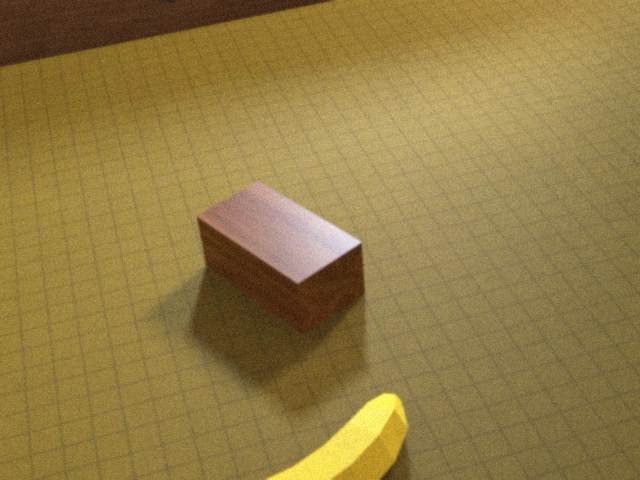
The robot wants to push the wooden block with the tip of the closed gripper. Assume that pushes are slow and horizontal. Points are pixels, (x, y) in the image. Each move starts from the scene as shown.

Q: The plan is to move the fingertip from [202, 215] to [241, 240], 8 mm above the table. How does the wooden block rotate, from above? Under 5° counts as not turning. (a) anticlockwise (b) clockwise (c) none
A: c

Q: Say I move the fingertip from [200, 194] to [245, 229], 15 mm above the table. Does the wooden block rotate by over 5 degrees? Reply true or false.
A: false

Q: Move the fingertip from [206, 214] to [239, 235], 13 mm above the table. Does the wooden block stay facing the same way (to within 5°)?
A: Yes.

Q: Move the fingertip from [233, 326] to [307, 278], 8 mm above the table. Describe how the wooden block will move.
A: It slides, and turns counterclockwise by about 40° (seen from above).

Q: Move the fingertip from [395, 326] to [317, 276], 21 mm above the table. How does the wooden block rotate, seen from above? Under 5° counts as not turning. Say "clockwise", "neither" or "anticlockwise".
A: neither

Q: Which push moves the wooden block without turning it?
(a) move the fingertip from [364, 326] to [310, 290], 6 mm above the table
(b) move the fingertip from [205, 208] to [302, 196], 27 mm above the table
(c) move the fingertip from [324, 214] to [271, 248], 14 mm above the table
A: (a)
